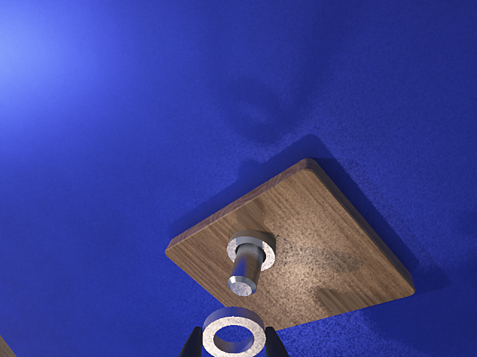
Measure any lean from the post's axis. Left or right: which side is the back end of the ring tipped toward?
Right
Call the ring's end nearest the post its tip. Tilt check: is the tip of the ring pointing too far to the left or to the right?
left
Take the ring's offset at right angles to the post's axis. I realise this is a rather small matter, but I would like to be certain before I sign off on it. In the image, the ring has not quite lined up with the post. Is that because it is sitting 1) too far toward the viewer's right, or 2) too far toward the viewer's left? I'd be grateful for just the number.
1
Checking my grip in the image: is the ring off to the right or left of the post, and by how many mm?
Right, 1.6 mm
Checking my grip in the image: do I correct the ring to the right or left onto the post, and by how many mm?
Left, 1.6 mm
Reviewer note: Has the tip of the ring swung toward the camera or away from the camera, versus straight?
The tip has swung 12° away from the camera.
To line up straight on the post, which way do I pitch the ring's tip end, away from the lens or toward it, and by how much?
Toward the lens, 12°
